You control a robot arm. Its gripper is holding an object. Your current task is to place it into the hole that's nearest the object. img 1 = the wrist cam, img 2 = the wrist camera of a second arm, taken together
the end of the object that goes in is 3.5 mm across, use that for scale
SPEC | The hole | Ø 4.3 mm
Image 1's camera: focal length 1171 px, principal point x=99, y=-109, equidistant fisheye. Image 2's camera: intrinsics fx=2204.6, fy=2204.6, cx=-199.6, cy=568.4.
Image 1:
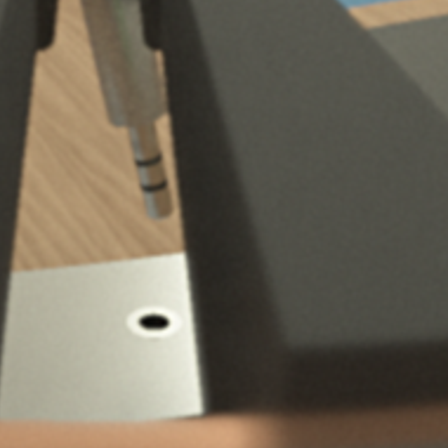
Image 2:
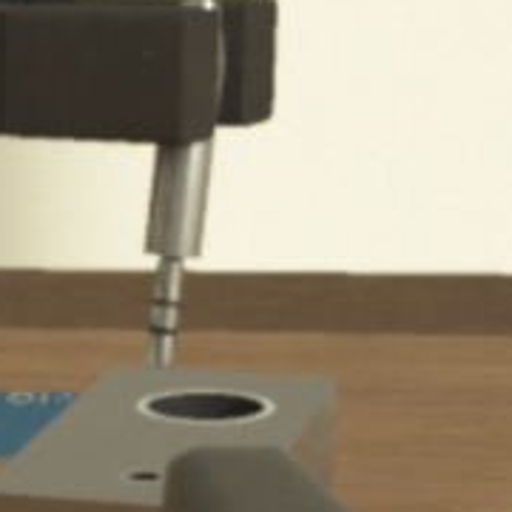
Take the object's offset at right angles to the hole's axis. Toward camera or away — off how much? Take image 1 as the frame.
2.0 mm away from the camera.
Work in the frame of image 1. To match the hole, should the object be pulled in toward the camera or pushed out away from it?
Pulled in
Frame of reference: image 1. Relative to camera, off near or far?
Far
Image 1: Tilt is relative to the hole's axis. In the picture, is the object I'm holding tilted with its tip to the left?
No
